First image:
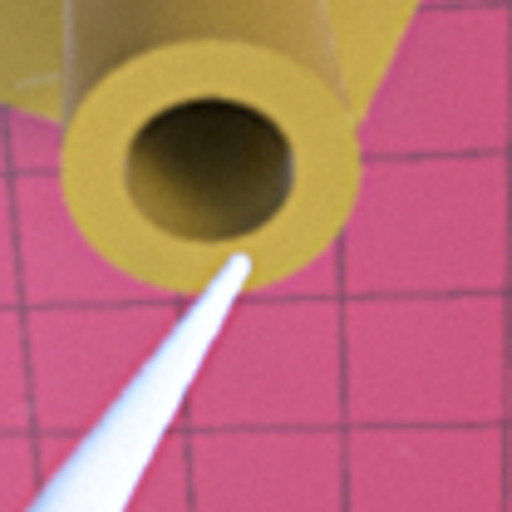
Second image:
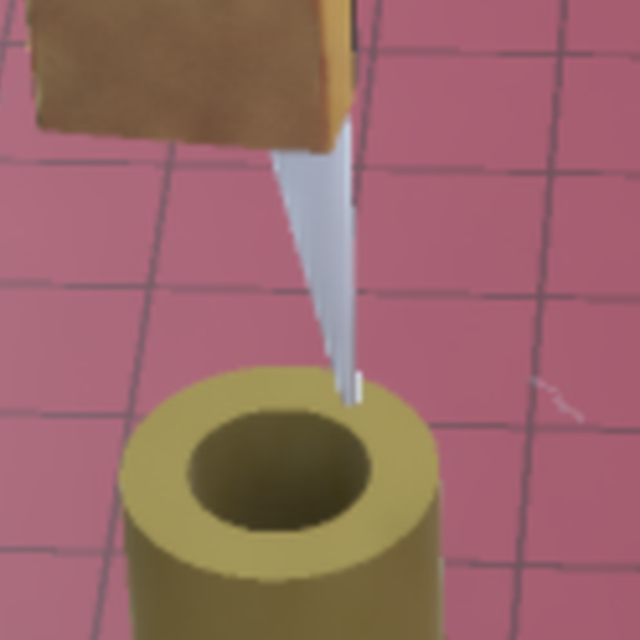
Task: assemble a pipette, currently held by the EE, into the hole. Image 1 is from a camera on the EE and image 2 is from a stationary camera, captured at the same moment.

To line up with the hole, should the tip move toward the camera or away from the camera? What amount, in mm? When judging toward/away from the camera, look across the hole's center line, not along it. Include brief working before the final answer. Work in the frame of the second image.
The second image: tip at (349, 398), hole at (279, 470)
The first image: tip at (239, 262), hole at (208, 171)
Let g be the gap along the axis, d the offset away from the second image's camera, and s the offset to the right in the second image
s ≈ 5.3 mm
In the second image it looks 4.8 mm out along the axis: 0.74 g + 0.67 d - 0.01 s = 4.8
In the first image it looks 1.6 mm across the axis (right is positive): 1.0 d + 0.07 s = 1.6
Solving: g = 5.4 mm, d = 1.2 mm
Final answer: Toward, 1.2 mm
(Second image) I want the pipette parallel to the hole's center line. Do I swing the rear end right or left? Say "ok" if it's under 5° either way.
ok
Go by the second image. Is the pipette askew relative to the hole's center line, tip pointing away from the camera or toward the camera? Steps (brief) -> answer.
Tip at (349, 398)
30 mm back along its center line: (318, 200)
If it were straight, that would be at (334, 68)
The difference has a component of 105.0 px toward the camera
At about 9.26 px/mm, that's 105.0 / 9.26 = 11.3 mm
Its rear end leans asin(11.3 / 30) = 22° that way, so its tip points away from the camera
Final answer: Away
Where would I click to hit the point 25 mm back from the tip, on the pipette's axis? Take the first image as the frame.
(118, 446)
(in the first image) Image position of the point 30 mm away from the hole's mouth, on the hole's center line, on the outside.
(232, 397)
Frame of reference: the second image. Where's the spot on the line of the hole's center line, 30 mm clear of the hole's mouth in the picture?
(260, 145)
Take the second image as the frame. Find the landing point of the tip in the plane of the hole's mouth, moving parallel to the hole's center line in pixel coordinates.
(352, 455)
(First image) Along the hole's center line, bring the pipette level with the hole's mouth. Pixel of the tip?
(235, 226)
